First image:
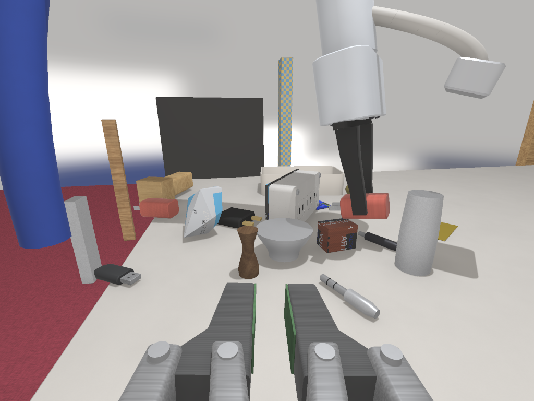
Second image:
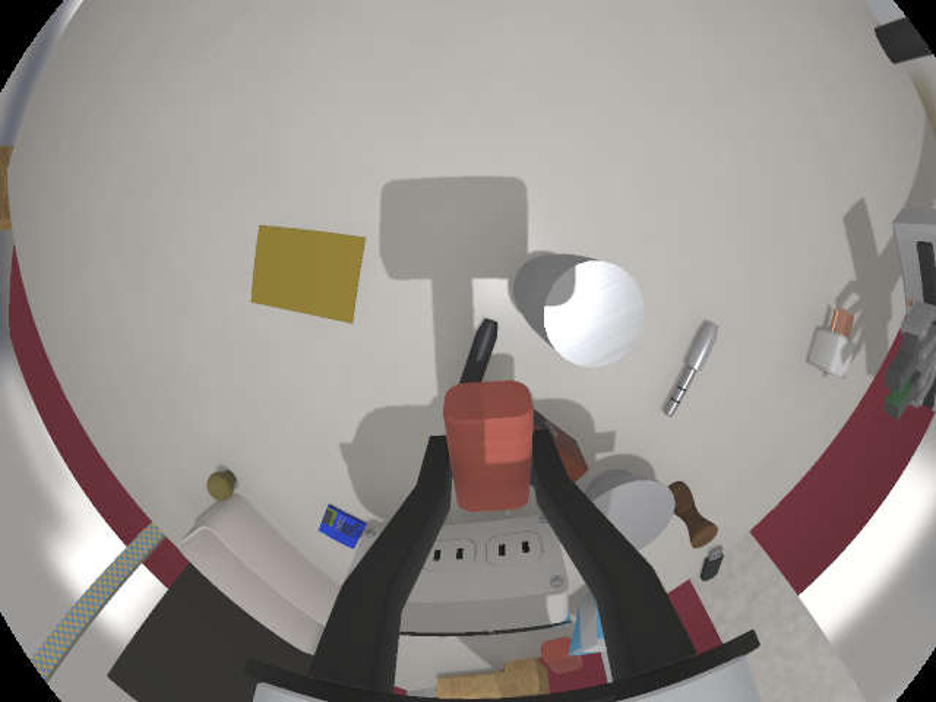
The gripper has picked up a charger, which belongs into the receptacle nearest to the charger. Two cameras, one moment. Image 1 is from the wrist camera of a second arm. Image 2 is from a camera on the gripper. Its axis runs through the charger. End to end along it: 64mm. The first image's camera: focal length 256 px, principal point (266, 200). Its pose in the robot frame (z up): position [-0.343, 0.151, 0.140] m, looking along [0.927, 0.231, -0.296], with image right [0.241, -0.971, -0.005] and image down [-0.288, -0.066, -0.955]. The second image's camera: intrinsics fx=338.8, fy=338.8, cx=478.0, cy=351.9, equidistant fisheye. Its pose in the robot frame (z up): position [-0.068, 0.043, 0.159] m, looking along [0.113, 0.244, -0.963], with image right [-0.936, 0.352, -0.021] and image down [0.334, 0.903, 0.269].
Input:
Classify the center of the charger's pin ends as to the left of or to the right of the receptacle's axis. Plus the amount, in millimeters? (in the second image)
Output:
6 mm left

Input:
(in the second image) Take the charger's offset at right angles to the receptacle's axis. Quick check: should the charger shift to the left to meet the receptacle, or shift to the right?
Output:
It should shift to the right.

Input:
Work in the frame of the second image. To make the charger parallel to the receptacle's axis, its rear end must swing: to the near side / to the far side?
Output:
far side

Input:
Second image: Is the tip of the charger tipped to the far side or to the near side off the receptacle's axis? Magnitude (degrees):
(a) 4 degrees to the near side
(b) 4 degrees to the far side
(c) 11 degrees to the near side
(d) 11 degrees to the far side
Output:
d

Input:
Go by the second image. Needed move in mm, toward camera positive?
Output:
-6 mm

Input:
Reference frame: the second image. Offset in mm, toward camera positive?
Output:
6 mm

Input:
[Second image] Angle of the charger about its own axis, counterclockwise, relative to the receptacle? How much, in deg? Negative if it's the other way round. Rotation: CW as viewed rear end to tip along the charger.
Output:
1

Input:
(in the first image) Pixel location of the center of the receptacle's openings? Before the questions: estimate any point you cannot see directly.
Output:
(301, 208)

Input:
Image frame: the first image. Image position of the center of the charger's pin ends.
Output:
(330, 206)

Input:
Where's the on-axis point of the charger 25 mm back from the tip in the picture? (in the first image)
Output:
(351, 206)

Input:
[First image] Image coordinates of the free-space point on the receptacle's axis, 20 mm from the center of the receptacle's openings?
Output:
(316, 211)

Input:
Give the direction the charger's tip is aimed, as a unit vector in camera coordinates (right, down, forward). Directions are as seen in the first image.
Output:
[-0.84, 0.03, 0.54]

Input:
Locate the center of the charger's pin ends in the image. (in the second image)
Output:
(493, 511)

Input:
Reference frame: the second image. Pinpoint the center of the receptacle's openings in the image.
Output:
(513, 548)

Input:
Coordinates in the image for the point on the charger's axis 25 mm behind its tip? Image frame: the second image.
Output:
(491, 476)

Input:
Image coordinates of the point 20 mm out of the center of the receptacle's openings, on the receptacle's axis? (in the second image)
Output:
(509, 523)

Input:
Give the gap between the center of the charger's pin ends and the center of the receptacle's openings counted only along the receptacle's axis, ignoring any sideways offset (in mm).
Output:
36

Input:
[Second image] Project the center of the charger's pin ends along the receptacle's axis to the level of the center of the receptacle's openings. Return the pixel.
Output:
(503, 558)

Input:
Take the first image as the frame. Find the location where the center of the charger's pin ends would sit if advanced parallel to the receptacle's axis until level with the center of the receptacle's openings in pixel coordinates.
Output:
(302, 202)
